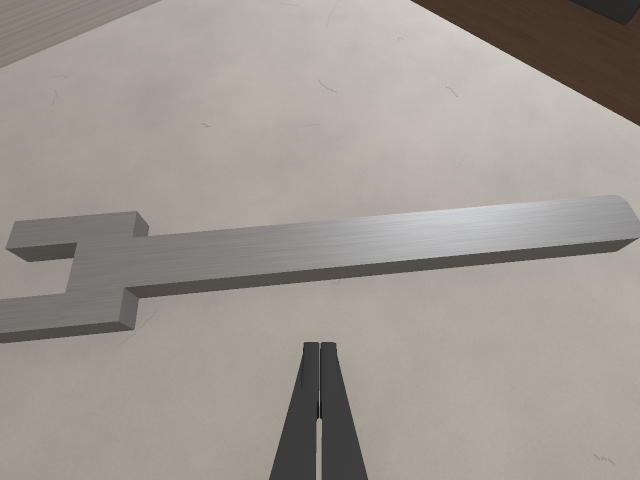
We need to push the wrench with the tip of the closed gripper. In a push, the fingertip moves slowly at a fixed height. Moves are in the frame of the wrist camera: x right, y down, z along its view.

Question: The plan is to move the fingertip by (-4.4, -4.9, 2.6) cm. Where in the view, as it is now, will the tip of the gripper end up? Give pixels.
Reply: (216, 216)

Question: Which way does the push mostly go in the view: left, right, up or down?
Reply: up

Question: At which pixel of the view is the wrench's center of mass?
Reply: (301, 252)

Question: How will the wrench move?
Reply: It slides, and turns clockwise by about 15° (seen from above).

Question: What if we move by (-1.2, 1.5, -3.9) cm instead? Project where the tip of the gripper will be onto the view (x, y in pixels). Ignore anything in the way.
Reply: (273, 458)
